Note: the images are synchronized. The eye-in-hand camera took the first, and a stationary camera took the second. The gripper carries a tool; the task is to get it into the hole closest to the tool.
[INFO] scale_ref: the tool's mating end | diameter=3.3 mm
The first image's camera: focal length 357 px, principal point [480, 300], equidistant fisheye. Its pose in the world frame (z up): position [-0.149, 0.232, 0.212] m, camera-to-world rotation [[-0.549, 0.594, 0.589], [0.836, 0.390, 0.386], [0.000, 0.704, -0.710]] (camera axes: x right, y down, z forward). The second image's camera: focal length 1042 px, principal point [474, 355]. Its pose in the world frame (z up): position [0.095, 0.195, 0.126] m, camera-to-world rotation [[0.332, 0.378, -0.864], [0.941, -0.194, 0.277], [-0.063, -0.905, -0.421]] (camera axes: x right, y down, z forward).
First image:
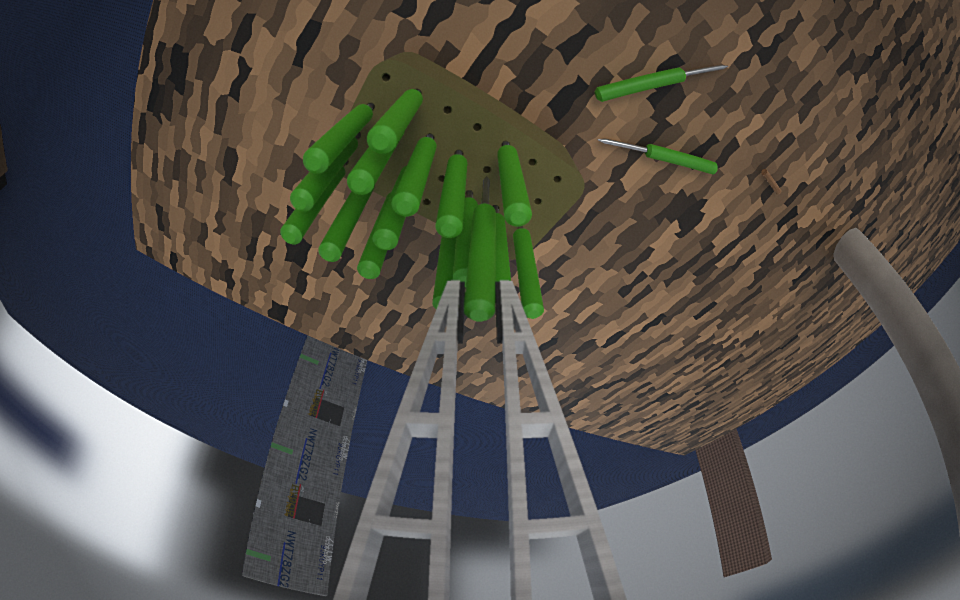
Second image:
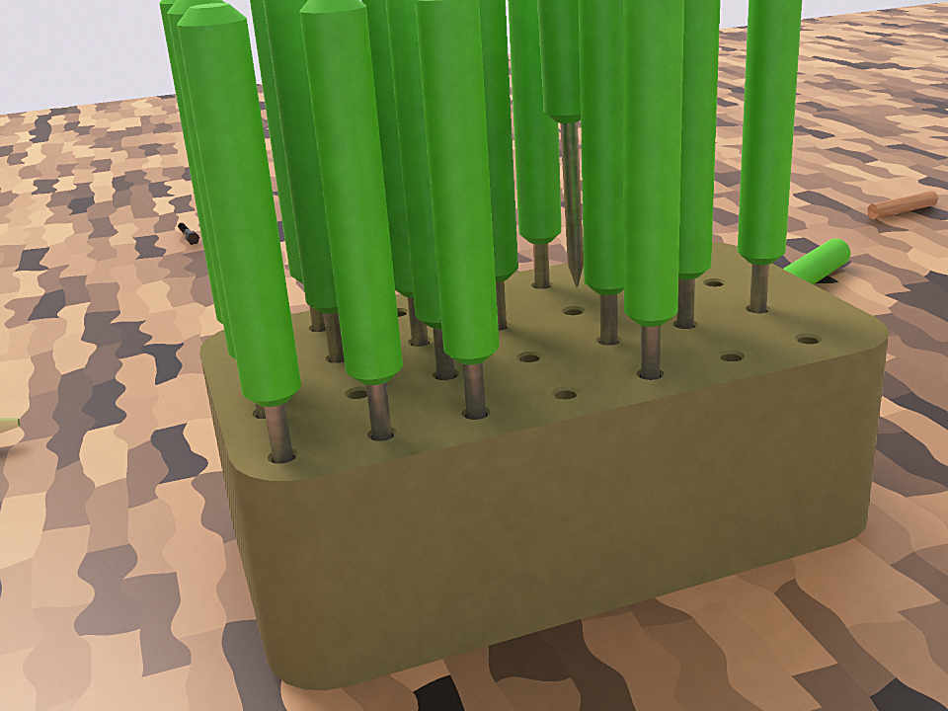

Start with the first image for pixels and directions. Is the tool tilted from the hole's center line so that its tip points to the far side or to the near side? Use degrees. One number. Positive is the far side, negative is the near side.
0
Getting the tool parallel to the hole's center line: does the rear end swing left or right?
right
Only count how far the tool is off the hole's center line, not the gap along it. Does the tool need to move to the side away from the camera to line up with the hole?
No
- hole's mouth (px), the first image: [486, 170]
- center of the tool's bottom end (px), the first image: [486, 176]
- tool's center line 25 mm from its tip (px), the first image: [485, 200]
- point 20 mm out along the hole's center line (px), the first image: [487, 187]
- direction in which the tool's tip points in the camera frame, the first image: [0.04, -0.70, 0.71]
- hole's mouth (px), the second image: [573, 310]
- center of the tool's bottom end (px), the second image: [576, 286]
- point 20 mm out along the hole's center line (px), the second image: [571, 217]
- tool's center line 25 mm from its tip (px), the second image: [571, 167]
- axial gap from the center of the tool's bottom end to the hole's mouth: 5.6 mm
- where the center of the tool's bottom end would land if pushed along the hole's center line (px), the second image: [577, 311]
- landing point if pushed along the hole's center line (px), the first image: [486, 172]
